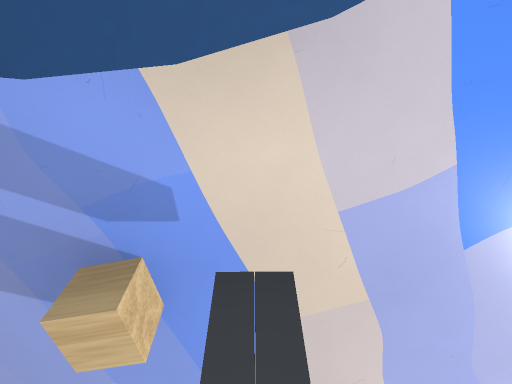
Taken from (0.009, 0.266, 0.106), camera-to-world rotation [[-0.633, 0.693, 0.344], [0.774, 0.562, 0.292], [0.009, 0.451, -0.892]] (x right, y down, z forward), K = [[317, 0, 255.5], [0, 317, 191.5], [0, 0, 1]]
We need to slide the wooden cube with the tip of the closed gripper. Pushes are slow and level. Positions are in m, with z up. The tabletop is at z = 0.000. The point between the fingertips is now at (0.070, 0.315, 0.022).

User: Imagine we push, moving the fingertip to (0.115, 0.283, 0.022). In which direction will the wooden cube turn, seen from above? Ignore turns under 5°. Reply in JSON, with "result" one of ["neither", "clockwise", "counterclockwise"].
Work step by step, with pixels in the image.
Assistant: The push goes from (254, 285) to (107, 316).
In the image, it goes mostly left.
The center of mass is at (110, 312). Projected to the push's height, it's at (101, 329).
The push's line passes above the center of mass.
Pushing left, above the center of mass, turns it counterclockwise.
Answer: {"result": "counterclockwise"}

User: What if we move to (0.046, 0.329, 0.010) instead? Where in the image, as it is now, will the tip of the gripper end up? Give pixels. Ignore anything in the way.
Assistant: (323, 241)
